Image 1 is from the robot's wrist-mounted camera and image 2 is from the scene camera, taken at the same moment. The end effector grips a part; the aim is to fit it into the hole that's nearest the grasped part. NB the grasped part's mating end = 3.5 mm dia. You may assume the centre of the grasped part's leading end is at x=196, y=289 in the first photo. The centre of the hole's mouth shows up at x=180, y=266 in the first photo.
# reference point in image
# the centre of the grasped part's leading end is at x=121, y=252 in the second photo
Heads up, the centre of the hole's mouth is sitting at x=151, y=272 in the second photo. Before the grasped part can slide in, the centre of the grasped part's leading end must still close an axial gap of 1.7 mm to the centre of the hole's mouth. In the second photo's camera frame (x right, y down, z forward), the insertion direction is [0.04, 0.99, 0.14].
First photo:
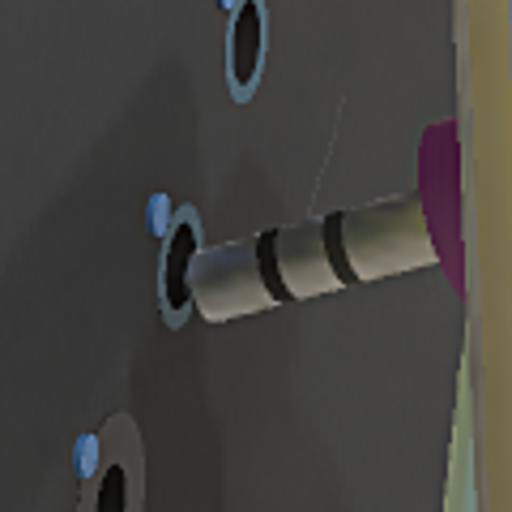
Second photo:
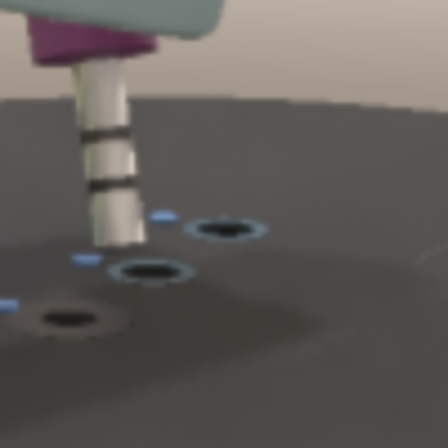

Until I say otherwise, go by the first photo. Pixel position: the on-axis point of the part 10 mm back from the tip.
x=383, y=237
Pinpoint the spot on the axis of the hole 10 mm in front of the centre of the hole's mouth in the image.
x=375, y=287
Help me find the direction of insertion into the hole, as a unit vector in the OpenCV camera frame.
[-0.94, -0.08, 0.34]
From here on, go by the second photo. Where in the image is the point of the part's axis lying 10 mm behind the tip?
x=102, y=111
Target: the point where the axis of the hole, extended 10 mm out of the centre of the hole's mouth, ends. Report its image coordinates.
x=149, y=134
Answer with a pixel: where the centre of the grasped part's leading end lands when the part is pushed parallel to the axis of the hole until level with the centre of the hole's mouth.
x=121, y=276
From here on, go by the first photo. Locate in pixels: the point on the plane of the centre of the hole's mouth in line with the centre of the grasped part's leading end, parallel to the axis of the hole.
x=162, y=285
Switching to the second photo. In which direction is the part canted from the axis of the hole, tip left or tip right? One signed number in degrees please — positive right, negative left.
7
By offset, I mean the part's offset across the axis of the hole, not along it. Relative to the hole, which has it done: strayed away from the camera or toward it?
toward
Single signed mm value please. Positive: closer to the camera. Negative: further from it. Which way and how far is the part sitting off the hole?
1
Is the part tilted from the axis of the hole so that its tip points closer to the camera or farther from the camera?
closer
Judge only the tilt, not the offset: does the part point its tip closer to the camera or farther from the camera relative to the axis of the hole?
closer
